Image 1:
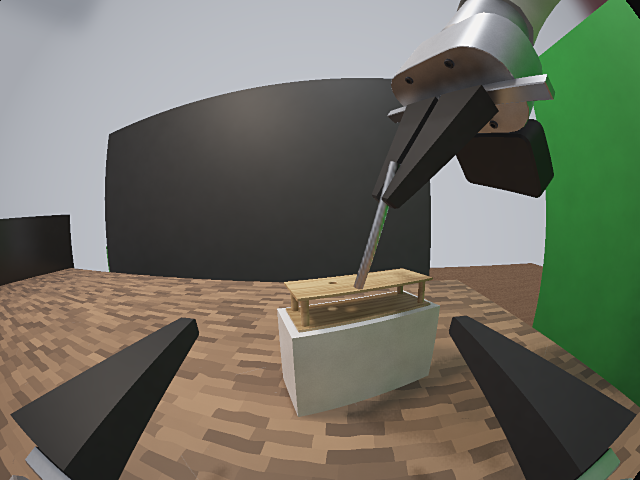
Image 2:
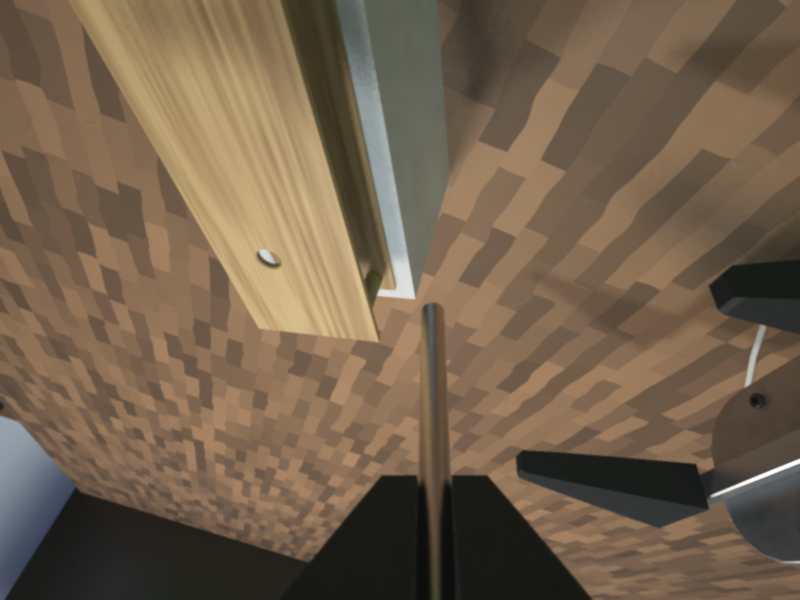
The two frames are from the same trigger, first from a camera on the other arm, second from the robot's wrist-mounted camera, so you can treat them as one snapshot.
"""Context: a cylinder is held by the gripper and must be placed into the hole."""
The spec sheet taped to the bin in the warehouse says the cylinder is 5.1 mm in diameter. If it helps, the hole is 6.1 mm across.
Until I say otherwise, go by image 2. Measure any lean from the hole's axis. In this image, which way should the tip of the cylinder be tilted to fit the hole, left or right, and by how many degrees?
Right, 5 degrees
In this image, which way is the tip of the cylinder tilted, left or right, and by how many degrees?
Left, 5 degrees
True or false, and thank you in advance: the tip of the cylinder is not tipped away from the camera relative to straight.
False
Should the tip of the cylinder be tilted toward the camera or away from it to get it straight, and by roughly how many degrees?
Toward the camera, 17°
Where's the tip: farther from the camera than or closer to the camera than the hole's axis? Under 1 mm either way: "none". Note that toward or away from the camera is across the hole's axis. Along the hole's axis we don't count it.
Closer
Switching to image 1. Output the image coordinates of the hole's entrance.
[332, 282]
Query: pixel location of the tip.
[358, 287]
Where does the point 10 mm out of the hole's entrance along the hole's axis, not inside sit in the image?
[332, 268]
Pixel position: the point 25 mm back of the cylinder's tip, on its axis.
[373, 240]
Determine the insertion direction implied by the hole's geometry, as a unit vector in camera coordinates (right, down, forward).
[0.03, 0.99, 0.11]
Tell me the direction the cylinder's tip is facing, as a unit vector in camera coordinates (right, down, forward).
[-0.24, 0.94, 0.25]
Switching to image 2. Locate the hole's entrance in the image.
[268, 259]
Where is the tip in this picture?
[432, 311]
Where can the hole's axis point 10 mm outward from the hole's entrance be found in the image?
[251, 290]
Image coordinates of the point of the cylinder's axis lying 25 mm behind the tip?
[433, 398]
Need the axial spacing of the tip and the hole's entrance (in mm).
8.5
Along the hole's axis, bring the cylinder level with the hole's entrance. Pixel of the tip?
[439, 283]
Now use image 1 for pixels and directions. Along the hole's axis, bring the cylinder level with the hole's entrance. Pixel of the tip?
[357, 303]
